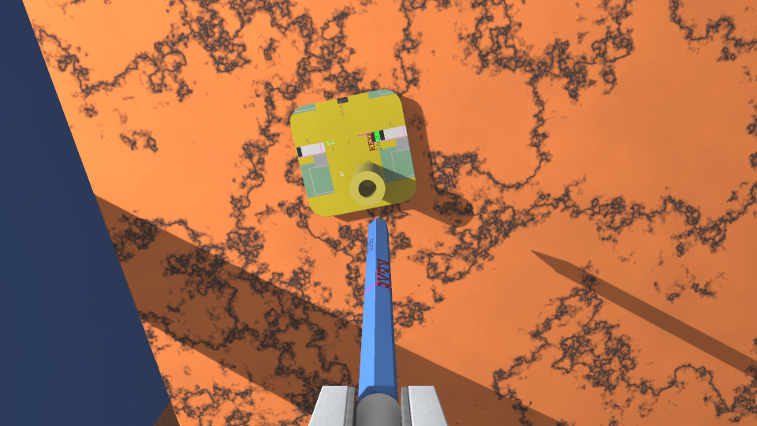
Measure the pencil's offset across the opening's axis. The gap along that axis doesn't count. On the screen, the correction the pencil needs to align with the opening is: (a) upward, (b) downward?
(a) upward

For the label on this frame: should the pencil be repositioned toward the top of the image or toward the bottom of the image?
Top

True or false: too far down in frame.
True

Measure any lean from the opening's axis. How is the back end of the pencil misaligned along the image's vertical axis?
Tilted down

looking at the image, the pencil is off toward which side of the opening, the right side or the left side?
the right side

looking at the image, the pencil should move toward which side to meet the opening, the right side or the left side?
the left side

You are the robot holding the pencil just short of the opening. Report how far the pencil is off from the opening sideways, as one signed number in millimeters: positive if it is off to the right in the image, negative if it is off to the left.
+6.3 mm
